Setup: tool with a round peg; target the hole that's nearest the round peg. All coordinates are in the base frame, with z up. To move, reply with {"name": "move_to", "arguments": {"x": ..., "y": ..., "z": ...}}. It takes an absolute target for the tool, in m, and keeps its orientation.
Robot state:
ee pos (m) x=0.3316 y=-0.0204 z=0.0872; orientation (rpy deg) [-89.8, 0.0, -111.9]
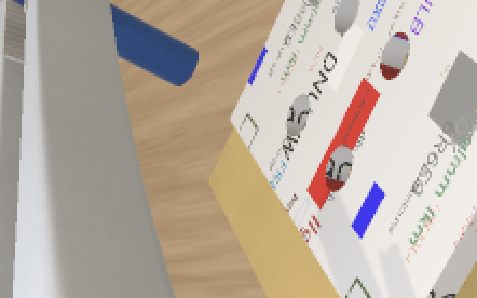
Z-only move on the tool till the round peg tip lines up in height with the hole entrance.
{"name": "move_to", "arguments": {"x": 0.3316, "y": -0.0204, "z": 0.0592}}
